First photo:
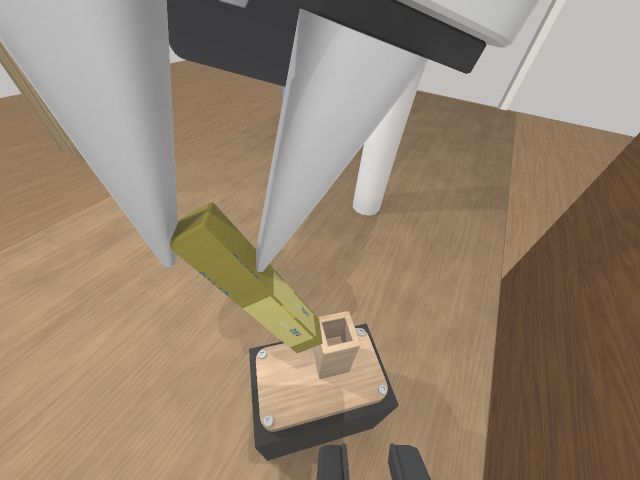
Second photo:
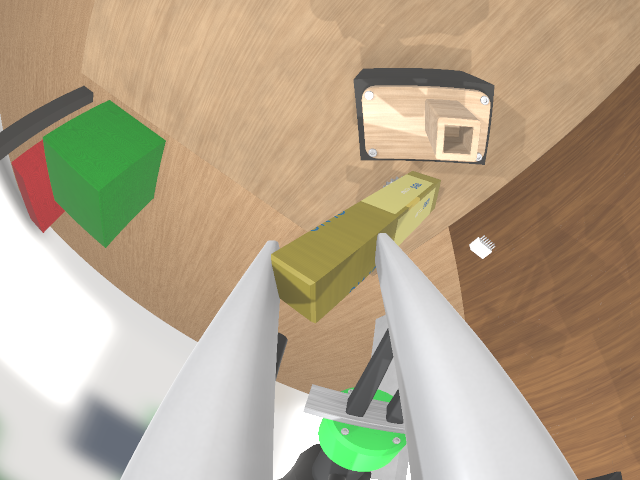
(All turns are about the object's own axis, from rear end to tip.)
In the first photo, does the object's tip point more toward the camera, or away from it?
Away

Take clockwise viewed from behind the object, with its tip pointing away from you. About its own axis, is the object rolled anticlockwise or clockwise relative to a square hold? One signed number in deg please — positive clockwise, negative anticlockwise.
6
